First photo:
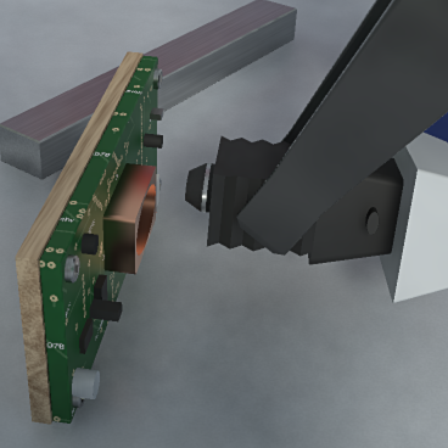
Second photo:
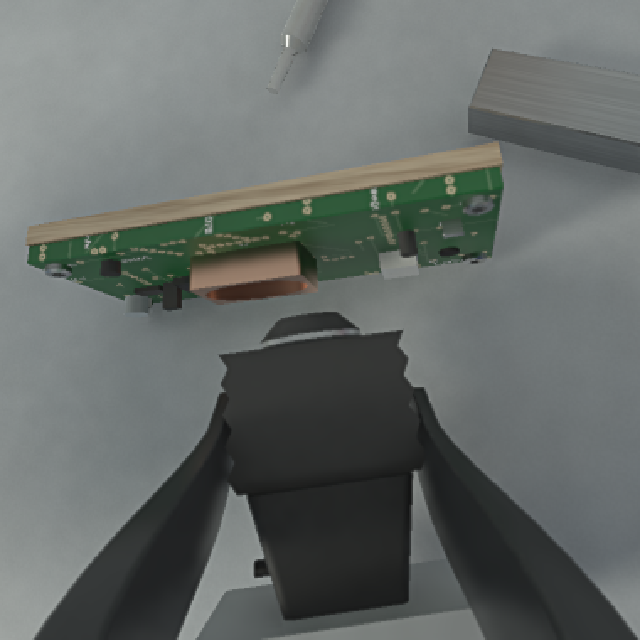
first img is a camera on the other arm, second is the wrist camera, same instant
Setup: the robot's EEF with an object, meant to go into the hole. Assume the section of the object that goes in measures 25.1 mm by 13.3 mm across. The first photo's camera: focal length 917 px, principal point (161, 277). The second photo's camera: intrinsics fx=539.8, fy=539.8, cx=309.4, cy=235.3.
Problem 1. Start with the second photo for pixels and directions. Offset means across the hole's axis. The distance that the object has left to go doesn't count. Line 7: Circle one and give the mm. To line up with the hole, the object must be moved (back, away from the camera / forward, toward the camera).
Back, away from the camera, 8.1 mm
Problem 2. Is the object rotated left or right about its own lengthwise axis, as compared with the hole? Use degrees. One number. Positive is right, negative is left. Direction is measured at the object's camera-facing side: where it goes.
14
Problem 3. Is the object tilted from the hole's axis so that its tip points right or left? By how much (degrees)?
4° left
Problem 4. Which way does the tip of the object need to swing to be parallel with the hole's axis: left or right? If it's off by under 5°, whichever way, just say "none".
none
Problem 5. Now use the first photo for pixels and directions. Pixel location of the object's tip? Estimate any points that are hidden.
(187, 185)
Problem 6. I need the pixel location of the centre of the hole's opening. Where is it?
(146, 219)
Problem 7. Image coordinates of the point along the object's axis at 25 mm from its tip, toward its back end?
(270, 193)
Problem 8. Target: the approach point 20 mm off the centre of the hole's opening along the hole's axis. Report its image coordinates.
(213, 226)
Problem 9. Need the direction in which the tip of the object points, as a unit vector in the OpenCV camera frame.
[-0.99, -0.10, 0.08]
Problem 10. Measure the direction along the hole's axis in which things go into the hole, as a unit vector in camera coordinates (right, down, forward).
[-0.98, -0.12, 0.14]
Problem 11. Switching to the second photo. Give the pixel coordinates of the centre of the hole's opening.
(256, 290)
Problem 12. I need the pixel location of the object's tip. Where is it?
(307, 316)
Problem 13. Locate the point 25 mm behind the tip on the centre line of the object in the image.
(321, 420)
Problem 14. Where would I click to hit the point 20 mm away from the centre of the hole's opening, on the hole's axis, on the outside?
(258, 365)
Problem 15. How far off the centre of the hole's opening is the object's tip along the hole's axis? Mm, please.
9.7 mm
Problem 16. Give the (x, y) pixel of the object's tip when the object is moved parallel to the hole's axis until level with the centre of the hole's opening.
(305, 280)
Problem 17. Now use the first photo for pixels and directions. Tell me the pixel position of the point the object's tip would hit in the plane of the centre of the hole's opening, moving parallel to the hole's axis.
(156, 182)
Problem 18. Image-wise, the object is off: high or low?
High
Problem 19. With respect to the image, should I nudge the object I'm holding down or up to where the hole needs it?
down
